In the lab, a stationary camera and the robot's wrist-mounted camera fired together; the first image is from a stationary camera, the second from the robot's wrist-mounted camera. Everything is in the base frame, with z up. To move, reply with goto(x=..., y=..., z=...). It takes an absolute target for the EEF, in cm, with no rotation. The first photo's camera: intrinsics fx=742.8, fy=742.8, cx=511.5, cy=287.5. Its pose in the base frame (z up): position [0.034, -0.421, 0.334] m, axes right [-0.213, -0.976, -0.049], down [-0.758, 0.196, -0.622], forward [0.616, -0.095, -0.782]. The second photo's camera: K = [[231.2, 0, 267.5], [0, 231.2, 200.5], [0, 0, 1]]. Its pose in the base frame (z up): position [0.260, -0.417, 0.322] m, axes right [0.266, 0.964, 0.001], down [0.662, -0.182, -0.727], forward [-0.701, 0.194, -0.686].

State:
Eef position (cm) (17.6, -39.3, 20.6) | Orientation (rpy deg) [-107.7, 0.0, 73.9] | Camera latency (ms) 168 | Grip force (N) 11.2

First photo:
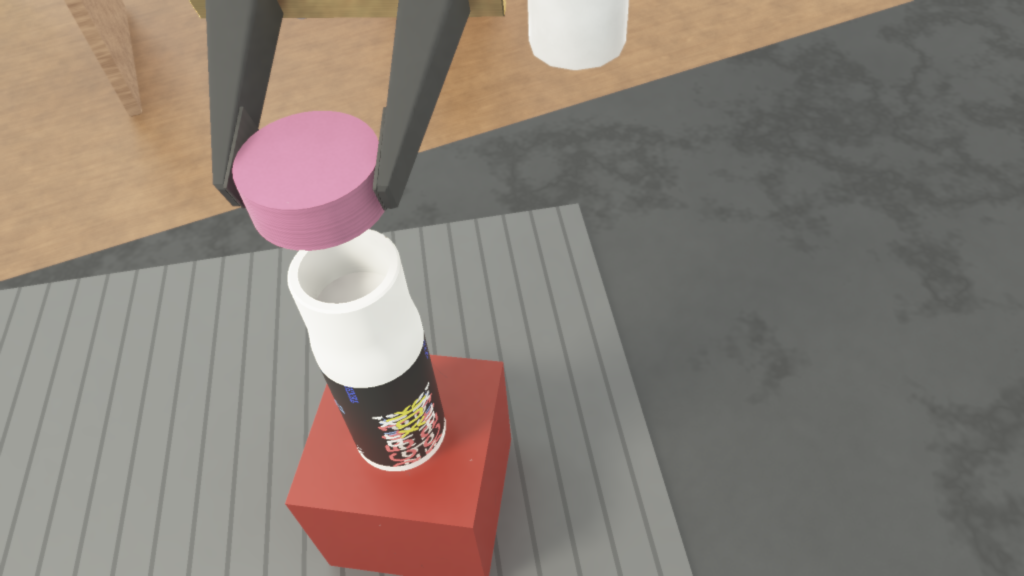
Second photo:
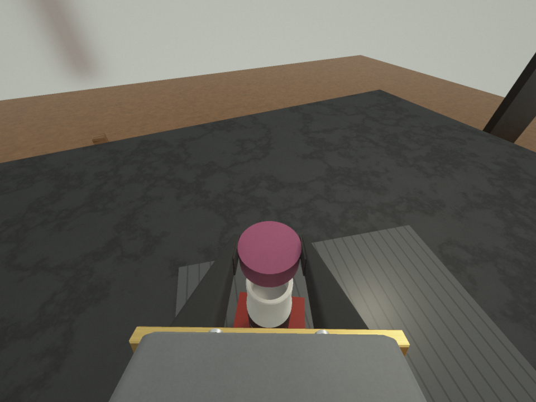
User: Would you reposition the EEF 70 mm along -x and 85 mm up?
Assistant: goto(x=10.6, y=-39.3, z=29.1)
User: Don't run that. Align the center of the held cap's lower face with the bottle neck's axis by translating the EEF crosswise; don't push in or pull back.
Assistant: goto(x=17.6, y=-39.3, z=20.6)
